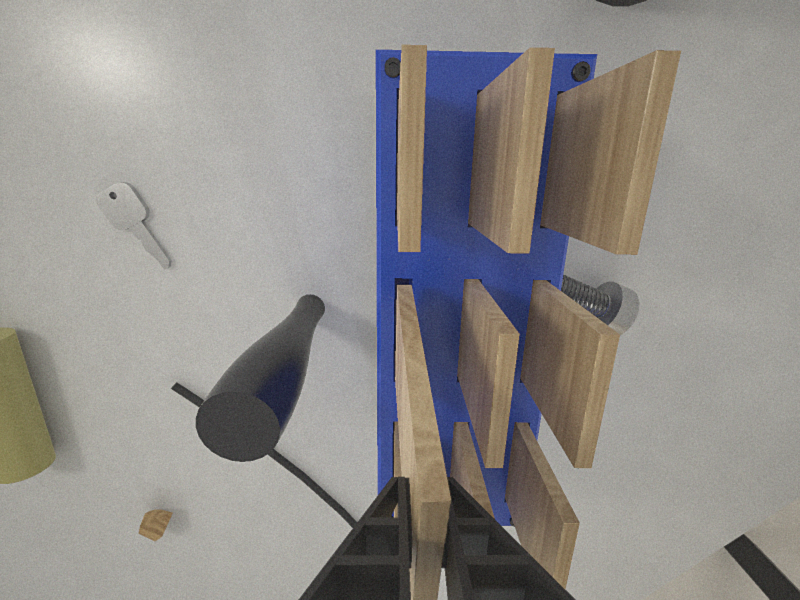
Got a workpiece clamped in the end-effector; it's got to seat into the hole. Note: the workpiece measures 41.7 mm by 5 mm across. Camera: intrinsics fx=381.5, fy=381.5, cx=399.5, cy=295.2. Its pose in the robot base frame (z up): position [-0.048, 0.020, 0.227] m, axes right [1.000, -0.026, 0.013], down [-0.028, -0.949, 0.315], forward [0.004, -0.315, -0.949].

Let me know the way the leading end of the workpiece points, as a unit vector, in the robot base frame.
[-0.04, 0.17, -0.98]

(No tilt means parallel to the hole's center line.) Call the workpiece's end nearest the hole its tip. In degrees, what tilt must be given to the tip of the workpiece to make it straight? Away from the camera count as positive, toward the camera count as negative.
+10°

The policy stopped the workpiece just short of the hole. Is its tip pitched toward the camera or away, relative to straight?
Its tip is pitched toward the camera.

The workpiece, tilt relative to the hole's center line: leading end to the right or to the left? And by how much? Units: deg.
left, 2°

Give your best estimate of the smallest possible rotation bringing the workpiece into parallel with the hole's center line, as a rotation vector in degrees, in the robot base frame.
[-10, -2, 0]

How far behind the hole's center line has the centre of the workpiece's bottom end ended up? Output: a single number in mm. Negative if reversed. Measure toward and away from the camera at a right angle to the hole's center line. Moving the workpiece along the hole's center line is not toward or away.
-1

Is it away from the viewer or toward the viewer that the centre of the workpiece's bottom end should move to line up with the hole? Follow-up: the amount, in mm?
away, 1 mm

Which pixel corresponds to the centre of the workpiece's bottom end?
(402, 335)

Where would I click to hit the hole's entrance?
(402, 332)

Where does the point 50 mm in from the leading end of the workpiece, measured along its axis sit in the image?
(414, 445)

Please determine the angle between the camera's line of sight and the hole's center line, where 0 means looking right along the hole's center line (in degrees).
24°

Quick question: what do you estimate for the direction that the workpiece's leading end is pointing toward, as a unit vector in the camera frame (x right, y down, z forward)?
[-0.06, -0.47, 0.88]

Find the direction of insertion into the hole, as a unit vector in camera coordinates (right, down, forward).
[-0.01, -0.32, 0.95]

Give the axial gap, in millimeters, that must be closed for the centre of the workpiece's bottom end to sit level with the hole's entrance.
5 mm

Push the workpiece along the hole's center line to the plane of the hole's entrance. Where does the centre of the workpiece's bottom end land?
(402, 329)

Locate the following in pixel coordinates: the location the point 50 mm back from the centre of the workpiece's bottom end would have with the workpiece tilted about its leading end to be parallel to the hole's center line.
(406, 419)
